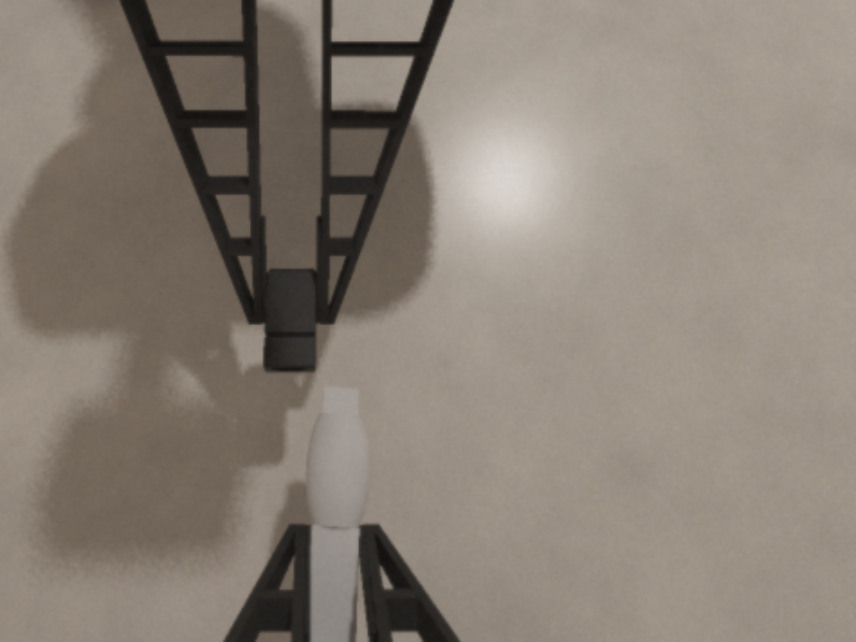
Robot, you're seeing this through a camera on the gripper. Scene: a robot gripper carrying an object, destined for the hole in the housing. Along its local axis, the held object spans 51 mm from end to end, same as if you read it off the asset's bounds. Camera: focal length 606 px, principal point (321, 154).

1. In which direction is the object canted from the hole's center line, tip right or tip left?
right

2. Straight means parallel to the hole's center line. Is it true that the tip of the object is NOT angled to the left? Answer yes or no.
yes

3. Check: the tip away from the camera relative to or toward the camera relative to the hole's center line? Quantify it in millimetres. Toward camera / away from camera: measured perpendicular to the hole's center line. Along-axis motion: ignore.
Hard to tell from this view: probably between 5 mm toward and 6 mm away. I'd look again from closer, or from another side.
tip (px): (341, 388)
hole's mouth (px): (289, 369)
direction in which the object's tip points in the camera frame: [0.06, -0.86, 0.51]
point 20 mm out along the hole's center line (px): (287, 455)

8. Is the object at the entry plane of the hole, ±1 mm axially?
no
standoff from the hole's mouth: 5 mm
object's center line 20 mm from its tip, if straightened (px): (343, 478)
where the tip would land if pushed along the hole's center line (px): (341, 367)
